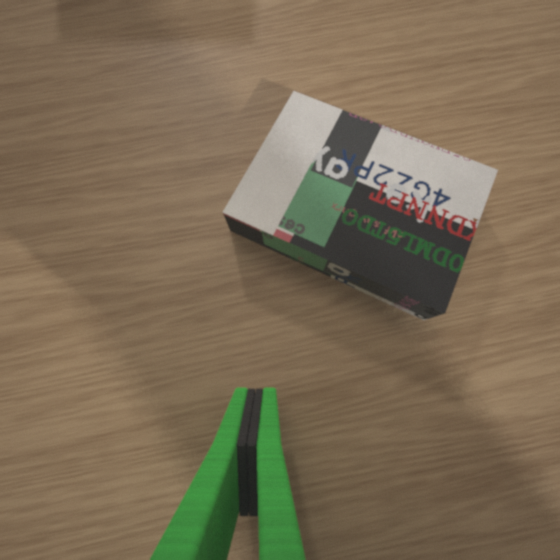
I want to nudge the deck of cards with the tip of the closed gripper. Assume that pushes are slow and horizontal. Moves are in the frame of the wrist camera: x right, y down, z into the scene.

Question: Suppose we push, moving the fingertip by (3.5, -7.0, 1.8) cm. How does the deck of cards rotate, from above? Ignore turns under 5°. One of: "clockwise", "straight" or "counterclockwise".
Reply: straight
